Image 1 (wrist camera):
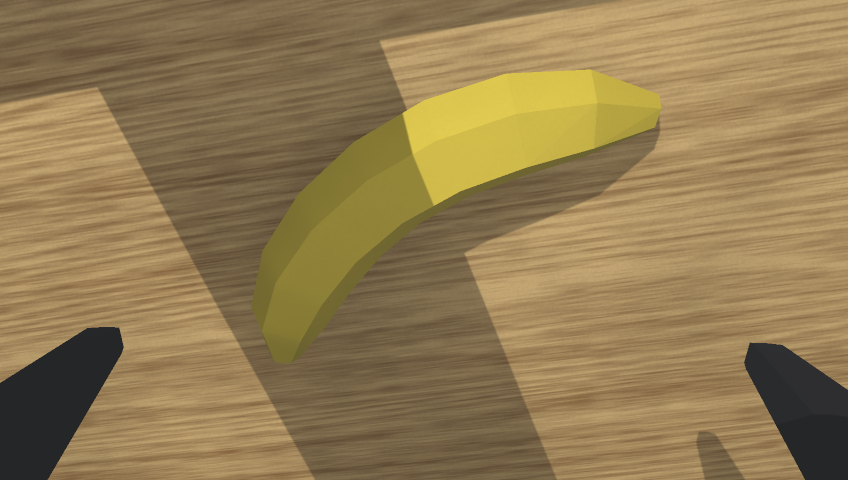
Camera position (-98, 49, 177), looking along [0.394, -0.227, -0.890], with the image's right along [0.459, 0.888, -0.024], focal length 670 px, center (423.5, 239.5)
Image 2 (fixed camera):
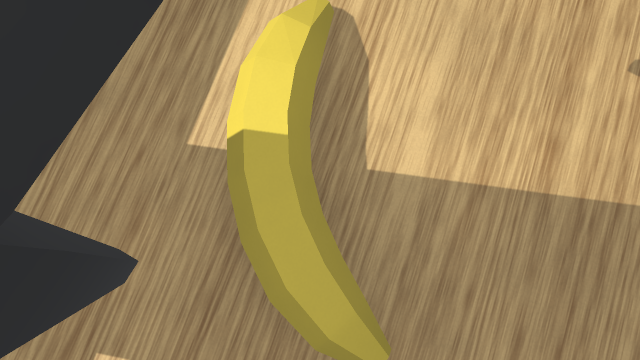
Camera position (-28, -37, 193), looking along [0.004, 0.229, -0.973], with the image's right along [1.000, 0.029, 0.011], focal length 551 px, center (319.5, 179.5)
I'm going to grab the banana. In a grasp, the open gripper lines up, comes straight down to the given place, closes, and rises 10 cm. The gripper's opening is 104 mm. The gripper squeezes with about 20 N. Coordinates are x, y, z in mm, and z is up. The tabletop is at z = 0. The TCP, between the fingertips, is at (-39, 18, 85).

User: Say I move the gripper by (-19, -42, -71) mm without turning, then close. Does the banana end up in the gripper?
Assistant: No
